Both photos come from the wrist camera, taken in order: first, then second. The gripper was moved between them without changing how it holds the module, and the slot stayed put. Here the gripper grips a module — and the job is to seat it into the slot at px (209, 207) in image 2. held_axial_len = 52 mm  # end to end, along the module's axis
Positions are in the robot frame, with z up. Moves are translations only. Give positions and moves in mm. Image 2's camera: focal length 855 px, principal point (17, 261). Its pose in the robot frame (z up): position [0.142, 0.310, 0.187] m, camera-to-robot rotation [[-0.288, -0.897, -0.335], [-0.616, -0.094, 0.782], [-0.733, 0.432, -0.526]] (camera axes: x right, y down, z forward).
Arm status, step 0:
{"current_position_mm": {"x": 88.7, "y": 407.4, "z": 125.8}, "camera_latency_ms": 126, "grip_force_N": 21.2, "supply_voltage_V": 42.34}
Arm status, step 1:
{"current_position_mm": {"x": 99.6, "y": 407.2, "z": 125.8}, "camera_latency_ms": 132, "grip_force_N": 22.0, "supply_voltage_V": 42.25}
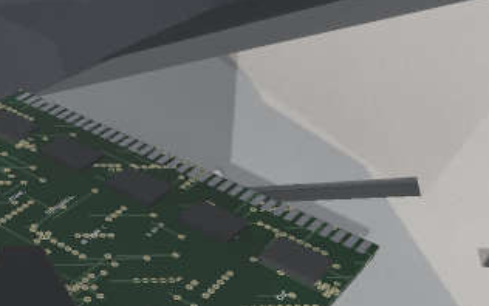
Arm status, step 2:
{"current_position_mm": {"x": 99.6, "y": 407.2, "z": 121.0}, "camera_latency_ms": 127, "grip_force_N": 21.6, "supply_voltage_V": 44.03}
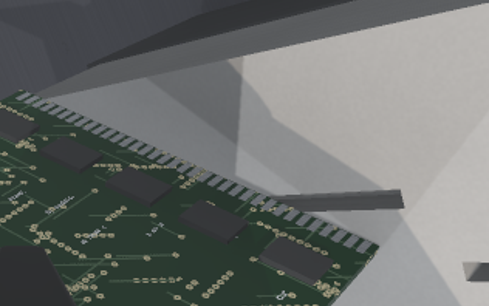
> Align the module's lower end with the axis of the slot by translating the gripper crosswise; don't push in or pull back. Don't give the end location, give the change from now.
{"x": -10.4, "y": -0.3, "z": 0.0}

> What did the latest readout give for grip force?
21.6 N

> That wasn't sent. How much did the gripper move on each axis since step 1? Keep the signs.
{"x": 0.0, "y": 0.0, "z": -4.8}
